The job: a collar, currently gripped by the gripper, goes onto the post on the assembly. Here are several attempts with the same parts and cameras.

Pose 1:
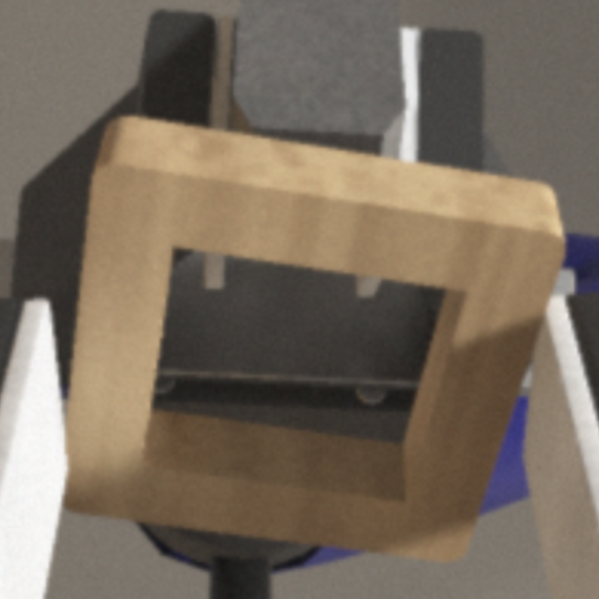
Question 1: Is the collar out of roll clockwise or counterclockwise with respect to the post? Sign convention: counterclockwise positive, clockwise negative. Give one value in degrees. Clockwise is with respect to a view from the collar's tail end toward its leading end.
-6
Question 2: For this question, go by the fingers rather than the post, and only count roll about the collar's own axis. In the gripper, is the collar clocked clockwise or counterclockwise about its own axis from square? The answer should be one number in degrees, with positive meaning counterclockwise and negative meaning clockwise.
-10

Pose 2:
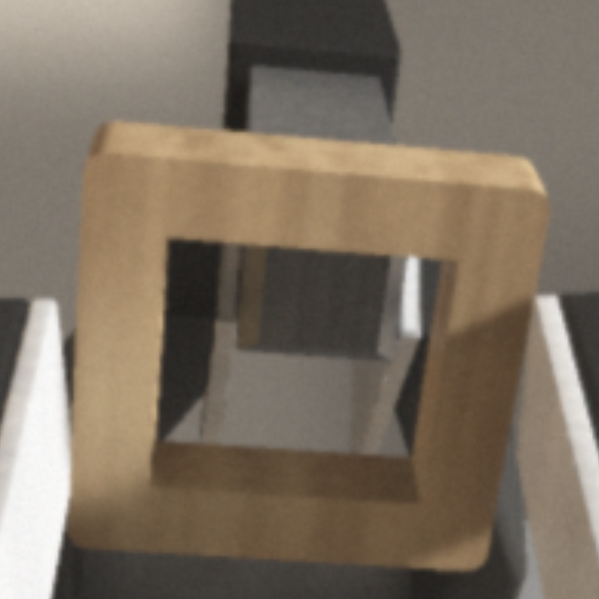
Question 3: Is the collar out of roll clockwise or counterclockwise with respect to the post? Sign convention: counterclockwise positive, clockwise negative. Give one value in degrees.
0
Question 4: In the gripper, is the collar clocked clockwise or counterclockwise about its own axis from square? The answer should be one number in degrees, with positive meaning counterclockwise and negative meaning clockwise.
-6

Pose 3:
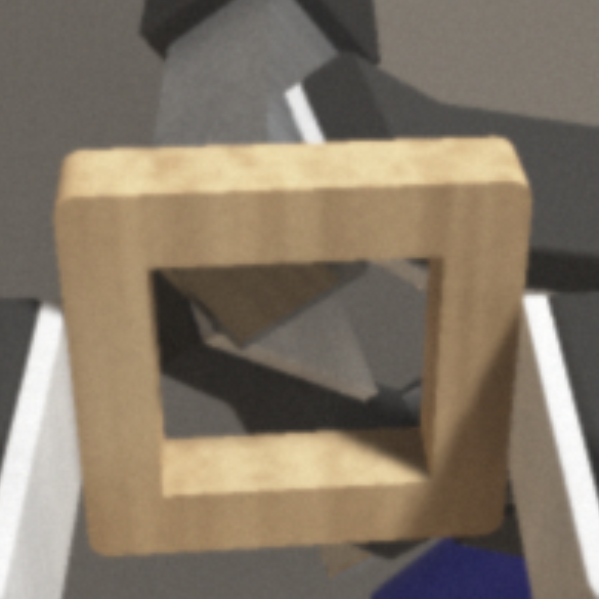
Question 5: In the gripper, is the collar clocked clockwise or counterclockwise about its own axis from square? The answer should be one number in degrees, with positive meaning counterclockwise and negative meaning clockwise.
0

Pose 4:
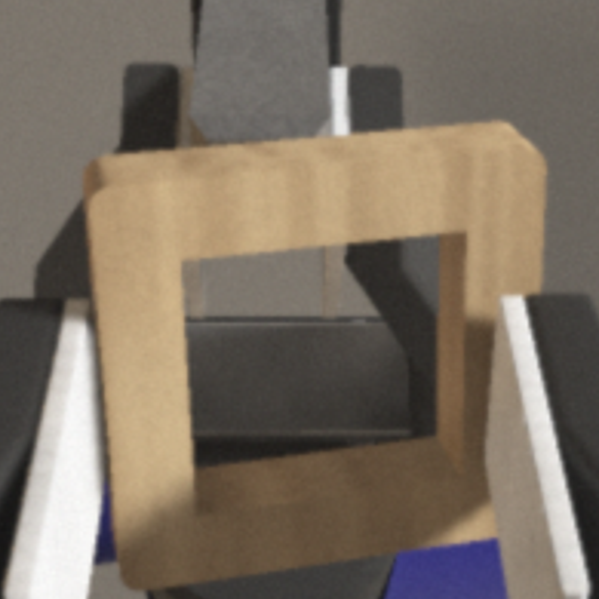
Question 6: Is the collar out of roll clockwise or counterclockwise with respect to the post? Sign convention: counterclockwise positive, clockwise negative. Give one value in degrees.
0
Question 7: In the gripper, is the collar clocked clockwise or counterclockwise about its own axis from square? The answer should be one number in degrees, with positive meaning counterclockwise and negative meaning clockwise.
1

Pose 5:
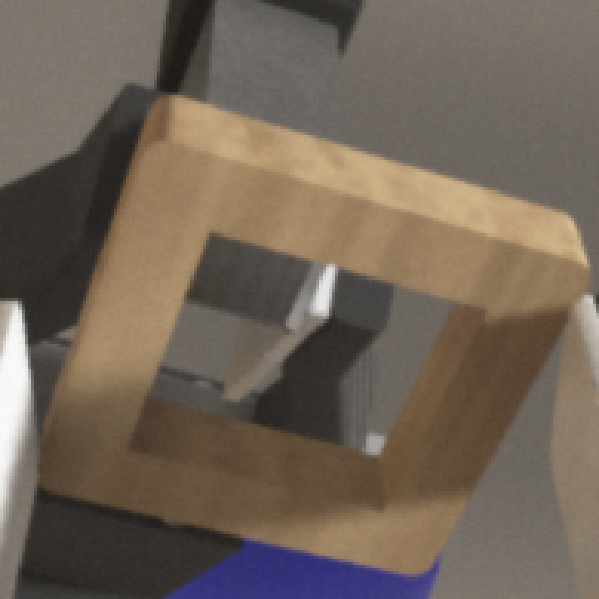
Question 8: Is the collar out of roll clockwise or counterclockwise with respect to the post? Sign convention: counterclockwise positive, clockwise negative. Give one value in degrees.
1
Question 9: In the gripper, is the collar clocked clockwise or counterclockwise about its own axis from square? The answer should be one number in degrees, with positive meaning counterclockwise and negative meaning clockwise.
-20

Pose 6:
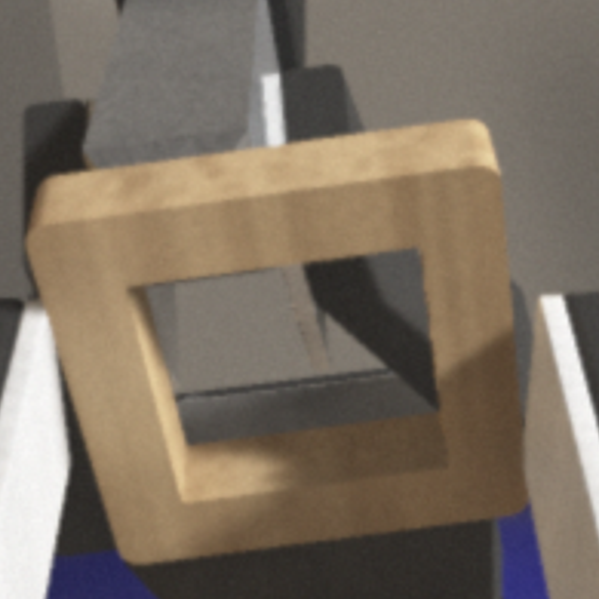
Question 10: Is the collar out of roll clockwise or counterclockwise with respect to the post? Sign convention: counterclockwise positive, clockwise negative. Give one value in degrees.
0
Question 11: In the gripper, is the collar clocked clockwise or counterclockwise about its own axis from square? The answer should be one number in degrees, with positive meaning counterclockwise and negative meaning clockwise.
8

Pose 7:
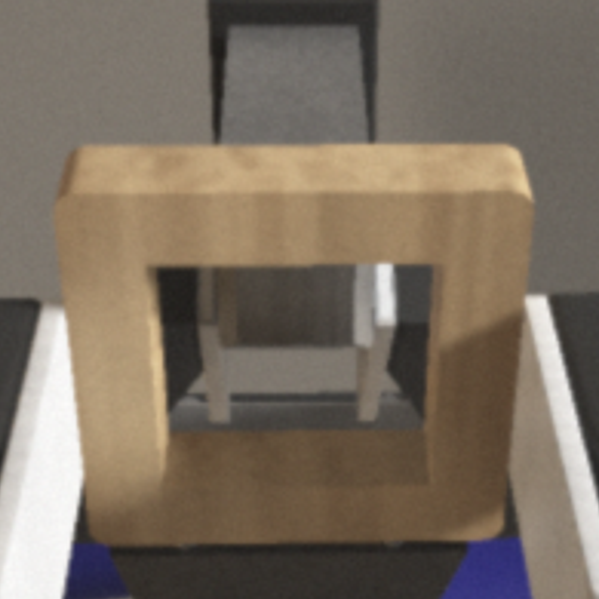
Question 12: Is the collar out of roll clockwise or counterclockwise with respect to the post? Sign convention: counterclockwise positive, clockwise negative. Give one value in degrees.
0
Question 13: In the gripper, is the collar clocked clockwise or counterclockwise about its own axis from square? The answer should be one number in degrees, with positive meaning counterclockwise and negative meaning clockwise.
0

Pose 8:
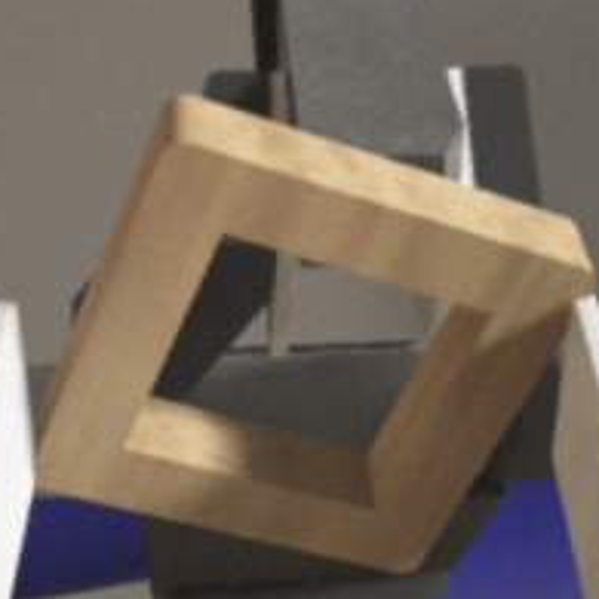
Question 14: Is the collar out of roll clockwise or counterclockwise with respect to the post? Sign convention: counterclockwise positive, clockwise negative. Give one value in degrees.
-23
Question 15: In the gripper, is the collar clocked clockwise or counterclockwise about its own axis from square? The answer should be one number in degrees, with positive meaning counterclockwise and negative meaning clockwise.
-23
